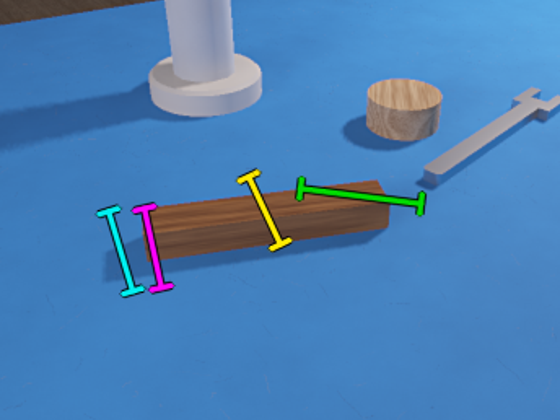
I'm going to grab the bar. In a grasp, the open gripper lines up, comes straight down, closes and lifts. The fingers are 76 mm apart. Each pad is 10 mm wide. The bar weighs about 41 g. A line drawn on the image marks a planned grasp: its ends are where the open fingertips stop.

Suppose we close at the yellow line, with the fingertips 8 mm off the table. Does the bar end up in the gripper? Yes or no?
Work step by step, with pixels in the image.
Open fingertips: (248, 176) and (280, 244)
Way in: clear.
The fingers overlap it by 11 mm from their tips.
Width at the pads: 25 mm
Once gripped, the pads press on it head-on.
Weight: about 41 g
Center of mass: (268, 218), 0 mm horizontally from the middle of where it's gripped
The pads can hold that.
Answer: Yes
